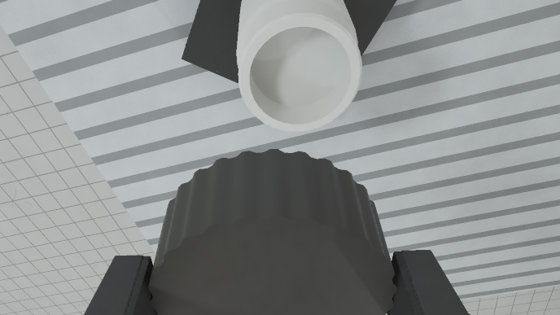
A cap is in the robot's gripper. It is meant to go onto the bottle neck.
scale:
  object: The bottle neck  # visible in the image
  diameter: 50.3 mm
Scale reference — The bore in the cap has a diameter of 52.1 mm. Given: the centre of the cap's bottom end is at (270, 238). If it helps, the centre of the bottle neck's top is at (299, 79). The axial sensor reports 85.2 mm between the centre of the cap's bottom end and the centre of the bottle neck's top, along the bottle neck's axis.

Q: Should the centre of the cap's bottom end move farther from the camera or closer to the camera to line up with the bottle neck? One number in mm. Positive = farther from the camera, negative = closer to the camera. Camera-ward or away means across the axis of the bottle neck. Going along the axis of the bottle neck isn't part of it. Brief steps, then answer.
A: Leading end at (270, 238), bottle neck at (299, 79)
Gap along the axis ≈ 85.2 mm
Pushed straight on, it lands at (266, 89)
Its miss has a component of 5.9 px farther from the camera
Scale that way ≈ 2.31 px/mm
Offset = 5.9 / 2.31 = 2.6 mm
=> -2.6

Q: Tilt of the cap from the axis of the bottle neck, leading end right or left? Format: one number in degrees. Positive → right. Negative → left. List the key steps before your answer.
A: Leading end at (270, 238)
20 mm back along its center line: (271, 297)
If it were straight, that would be at (271, 297)
The difference has a component of 0.1 px right
At about 4.13 px/mm, that's 0.1 / 4.13 = 0.0 mm
Its tail end leans asin(0.0 / 20) = 0° that way
=> 0

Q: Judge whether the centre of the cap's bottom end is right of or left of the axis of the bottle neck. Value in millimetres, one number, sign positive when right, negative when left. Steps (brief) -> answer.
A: Leading end at (270, 238), bottle neck at (299, 79)
Gap along the axis ≈ 85.2 mm
Pushed straight on, it lands at (266, 89)
Its miss has a component of 33.8 px left
Scale that way ≈ 2.45 px/mm
Offset = 33.8 / 2.45 = 13.8 mm
=> -13.8

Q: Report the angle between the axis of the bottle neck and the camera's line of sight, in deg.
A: 26

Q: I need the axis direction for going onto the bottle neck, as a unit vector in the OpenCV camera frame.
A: [0.00, -0.72, 0.70]

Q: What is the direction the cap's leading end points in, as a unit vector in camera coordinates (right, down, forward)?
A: [0.00, -0.71, 0.70]

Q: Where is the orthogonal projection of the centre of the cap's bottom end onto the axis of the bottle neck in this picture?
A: (320, 227)

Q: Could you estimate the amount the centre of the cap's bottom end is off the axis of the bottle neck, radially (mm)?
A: 14.0
